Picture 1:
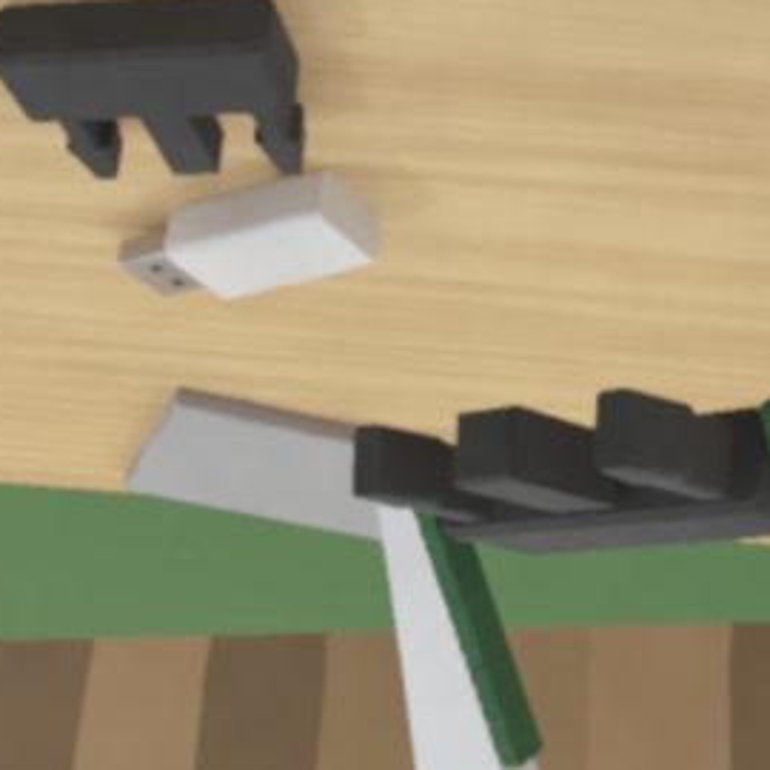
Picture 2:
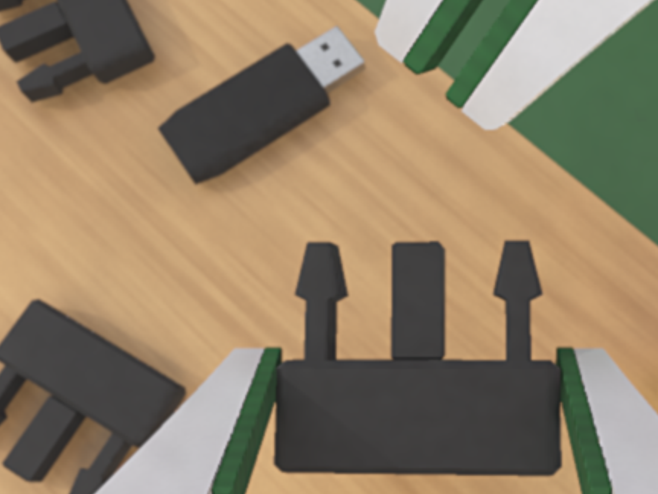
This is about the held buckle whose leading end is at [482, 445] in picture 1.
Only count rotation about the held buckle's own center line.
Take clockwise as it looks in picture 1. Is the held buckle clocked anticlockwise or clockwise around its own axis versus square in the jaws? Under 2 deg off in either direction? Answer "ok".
Clockwise

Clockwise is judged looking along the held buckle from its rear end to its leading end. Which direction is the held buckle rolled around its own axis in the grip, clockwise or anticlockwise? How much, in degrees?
Anticlockwise, 5 deg

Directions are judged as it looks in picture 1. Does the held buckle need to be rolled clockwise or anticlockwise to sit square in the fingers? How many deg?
Anticlockwise, 5 deg
